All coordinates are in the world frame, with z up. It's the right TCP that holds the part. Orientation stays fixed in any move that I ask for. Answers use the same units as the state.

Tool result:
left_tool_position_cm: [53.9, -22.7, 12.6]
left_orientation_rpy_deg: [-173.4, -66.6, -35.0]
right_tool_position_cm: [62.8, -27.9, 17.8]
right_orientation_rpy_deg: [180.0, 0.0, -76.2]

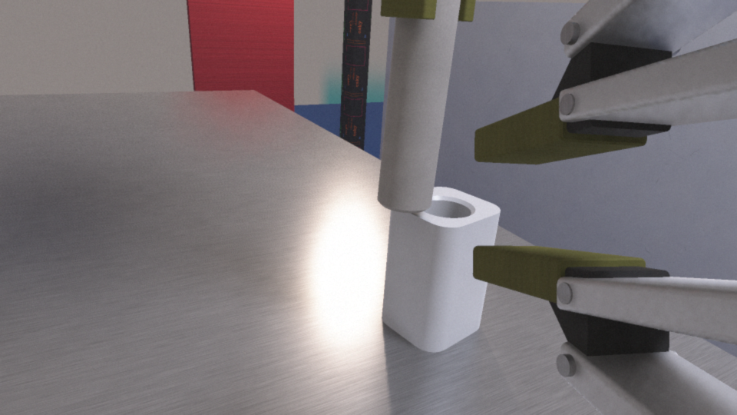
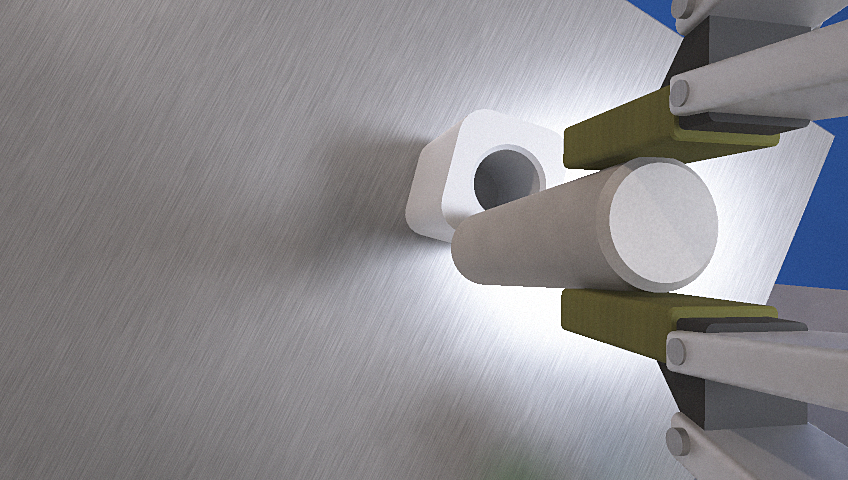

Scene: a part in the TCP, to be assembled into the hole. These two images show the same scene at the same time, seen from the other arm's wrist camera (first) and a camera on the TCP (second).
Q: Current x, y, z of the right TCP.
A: [62.8, -27.9, 17.8]
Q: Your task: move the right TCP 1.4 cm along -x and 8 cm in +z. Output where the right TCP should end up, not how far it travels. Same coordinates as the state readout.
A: [61.4, -27.9, 25.8]
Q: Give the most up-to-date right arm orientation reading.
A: [180.0, 0.0, -76.2]
